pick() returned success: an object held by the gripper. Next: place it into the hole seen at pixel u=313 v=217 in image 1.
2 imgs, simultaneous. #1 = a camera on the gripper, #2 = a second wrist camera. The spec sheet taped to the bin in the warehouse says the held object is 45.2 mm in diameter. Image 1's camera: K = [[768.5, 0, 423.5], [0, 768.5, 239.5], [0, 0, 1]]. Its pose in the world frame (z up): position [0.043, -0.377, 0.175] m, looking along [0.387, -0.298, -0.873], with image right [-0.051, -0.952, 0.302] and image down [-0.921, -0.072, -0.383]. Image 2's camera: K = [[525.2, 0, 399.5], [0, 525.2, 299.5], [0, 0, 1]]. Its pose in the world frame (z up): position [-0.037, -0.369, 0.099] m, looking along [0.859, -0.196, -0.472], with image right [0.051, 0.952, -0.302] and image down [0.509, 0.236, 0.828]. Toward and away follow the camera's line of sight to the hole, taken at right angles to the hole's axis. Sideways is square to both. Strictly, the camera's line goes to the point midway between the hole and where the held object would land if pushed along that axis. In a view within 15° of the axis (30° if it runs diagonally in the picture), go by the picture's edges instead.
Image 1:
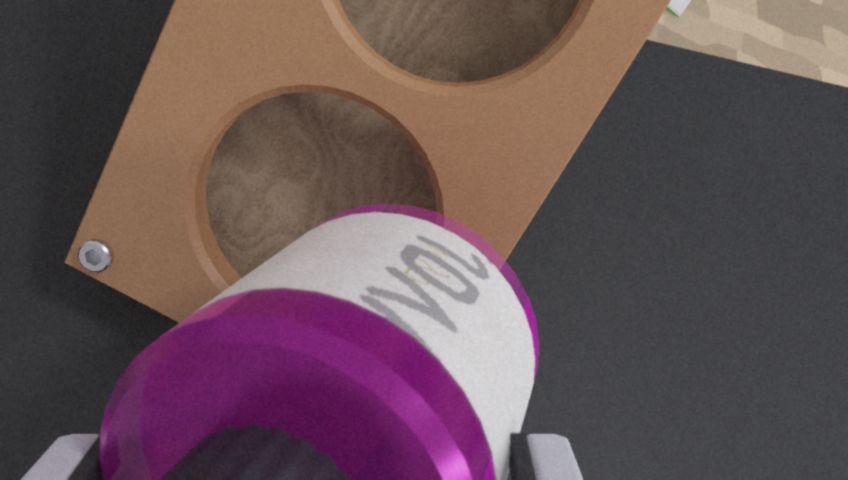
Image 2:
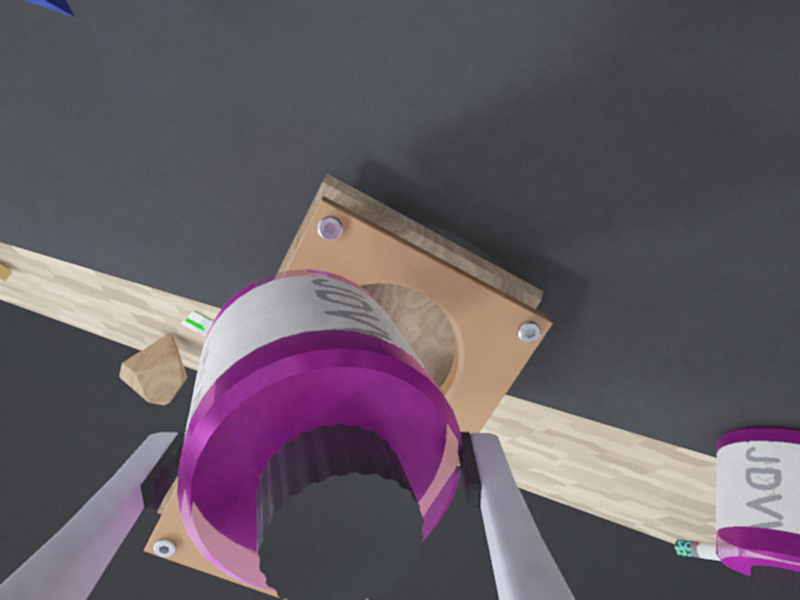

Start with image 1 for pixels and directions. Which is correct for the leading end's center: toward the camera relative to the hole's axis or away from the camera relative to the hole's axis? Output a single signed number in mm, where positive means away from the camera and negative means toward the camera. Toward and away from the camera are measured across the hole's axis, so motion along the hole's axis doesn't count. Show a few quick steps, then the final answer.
Image 1: leading end at [403, 333], hole at [313, 217]
Image 2: leading end at [302, 357], hole at [380, 361]
Let g be the gap along the axis, d the offset away from image 1's camera, and s the offset to the right in image 1
s ≈ 22.9 mm
In image 1 it looks 6.7 mm out along the axis: 0.35 g + 0.91 d - 0.21 s = 6.7
In image 2 it looks -2.6 mm out along the axis: 0.43 g - 0.8 d - 0.43 s = -2.6
Solving: g = 23.5 mm, d = 3.6 mm
=> 3.6

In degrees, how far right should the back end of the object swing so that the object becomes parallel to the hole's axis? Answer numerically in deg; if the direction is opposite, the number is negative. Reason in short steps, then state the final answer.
Leading end at [403, 333]
30 mm back along its center line: [336, 427]
If it were straight, that would be at [380, 433]
The difference has a component of 41.4 px left
At about 7.75 px/mm, that's 41.4 / 7.75 = 5.3 mm
Its back end leans asin(5.3 / 30) = 10° that way, so its leading end points right
=> 10

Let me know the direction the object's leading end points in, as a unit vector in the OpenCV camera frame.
[0.26, -0.29, 0.92]

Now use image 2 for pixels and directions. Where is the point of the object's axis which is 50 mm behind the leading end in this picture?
[332, 492]

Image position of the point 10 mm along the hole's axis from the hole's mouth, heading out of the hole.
[381, 377]

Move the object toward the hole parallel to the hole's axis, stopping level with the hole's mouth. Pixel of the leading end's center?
[311, 323]

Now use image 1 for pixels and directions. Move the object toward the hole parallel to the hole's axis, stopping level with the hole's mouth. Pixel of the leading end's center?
[414, 281]
